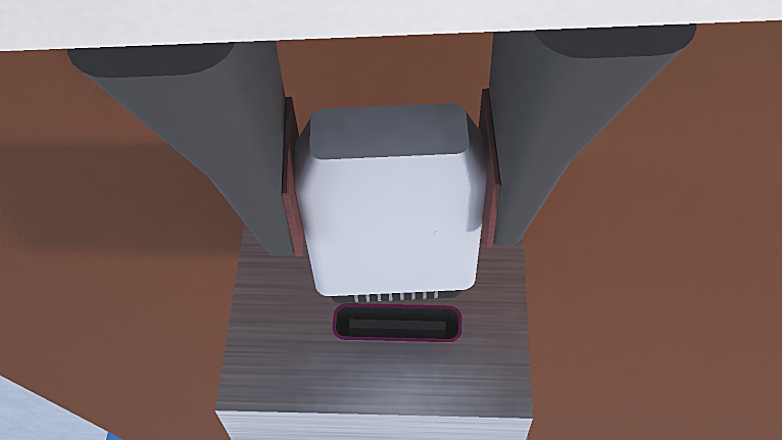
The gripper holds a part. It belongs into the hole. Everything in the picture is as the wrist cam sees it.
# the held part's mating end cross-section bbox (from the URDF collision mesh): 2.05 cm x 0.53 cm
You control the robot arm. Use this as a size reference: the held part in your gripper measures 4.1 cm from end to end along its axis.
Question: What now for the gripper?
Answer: Roll the part 4° clockwise, as seen from its back end. Then push it straight in.
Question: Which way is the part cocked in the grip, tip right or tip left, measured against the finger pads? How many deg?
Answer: 0°
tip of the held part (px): (395, 286)
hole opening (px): (397, 322)
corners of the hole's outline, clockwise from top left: (337, 306), (458, 309), (458, 339), (335, 336)
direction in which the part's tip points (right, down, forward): [0.00, 0.56, 0.83]
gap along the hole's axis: 13.4 mm
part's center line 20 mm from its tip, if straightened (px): (392, 220)
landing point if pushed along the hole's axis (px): (397, 322)
